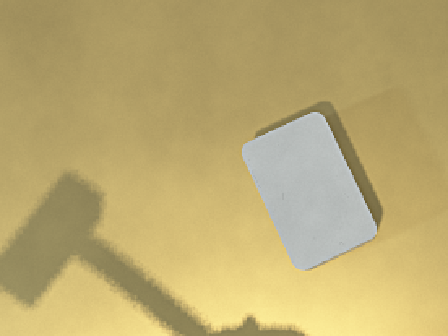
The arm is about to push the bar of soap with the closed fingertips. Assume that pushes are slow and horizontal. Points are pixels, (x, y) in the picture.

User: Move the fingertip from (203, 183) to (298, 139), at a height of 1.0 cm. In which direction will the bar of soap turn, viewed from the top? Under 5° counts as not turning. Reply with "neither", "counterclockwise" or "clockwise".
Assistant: clockwise
